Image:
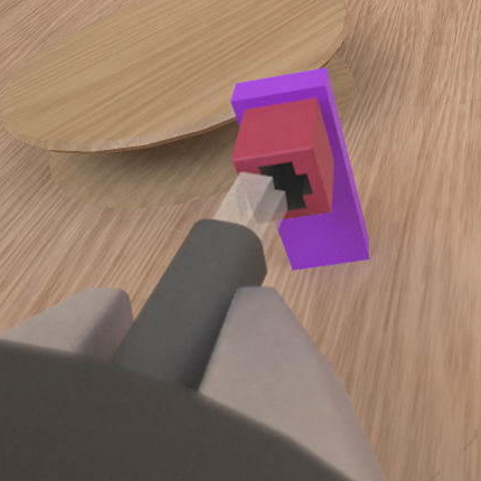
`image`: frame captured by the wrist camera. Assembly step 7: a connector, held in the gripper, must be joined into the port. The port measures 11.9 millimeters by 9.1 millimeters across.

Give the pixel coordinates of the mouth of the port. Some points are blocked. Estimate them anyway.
(283, 187)
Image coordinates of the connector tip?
(260, 195)
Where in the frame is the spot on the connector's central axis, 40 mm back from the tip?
(171, 361)
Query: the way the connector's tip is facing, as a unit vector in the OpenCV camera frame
[0.23, -0.71, 0.67]
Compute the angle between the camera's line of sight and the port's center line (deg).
37.2°
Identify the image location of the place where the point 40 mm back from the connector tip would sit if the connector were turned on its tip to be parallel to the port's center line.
(230, 353)
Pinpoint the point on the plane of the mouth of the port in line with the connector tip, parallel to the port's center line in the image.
(261, 191)
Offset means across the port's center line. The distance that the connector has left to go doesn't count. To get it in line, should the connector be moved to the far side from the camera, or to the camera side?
To the camera side, 1.8 mm.
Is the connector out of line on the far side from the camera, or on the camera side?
On the far side from the camera, 1.8 mm.
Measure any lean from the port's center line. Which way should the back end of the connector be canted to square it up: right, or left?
It should be canted right.
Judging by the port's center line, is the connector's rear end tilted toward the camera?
No
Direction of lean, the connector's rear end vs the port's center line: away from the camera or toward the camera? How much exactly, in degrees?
Away, 9.0°
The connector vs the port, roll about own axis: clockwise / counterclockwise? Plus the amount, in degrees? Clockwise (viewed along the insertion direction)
Clockwise, 10.7°
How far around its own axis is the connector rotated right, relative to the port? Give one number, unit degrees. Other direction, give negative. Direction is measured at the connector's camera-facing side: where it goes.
10.7
